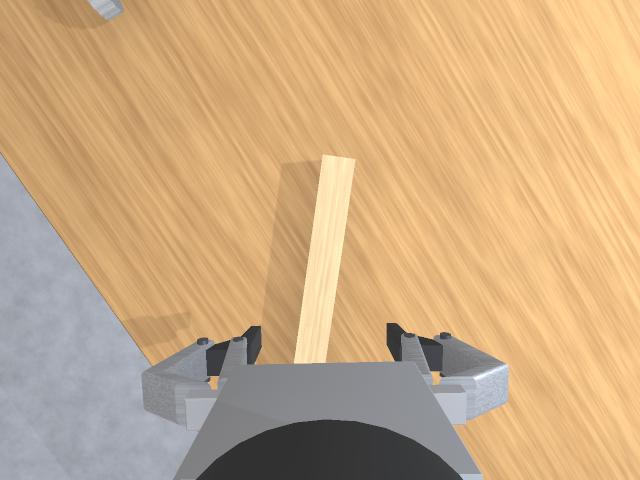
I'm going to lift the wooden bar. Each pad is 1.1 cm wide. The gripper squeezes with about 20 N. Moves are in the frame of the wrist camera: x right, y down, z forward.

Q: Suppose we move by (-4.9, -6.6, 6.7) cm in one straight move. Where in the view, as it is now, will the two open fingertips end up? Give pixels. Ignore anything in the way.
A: (207, 213) and (297, 211)

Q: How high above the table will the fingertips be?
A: 4.2 cm

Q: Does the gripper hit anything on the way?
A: No.
